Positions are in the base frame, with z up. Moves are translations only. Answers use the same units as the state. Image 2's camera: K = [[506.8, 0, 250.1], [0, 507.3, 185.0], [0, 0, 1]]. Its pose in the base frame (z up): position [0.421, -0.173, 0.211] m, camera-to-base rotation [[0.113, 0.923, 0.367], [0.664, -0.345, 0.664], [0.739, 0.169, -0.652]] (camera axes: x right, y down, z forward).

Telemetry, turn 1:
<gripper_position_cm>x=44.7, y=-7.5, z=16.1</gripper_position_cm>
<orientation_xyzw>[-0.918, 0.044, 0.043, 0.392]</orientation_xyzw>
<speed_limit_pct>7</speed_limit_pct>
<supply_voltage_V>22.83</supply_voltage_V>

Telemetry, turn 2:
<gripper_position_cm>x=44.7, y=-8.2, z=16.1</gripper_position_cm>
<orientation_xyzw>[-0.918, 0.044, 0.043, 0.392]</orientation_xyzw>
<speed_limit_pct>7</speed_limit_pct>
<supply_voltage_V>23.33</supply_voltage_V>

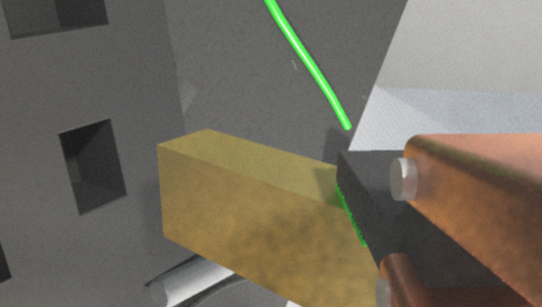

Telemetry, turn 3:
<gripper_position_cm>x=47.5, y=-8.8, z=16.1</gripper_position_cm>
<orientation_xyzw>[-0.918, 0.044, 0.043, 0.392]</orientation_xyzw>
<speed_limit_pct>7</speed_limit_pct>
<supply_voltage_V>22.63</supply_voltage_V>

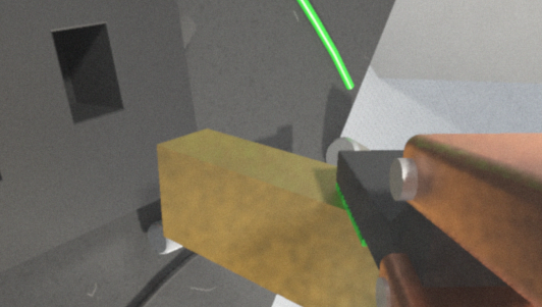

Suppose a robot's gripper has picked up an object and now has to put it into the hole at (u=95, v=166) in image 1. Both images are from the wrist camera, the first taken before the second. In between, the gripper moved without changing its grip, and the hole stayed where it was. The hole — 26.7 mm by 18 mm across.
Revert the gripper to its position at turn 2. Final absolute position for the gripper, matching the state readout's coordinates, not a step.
x=44.7, y=-8.2, z=16.1
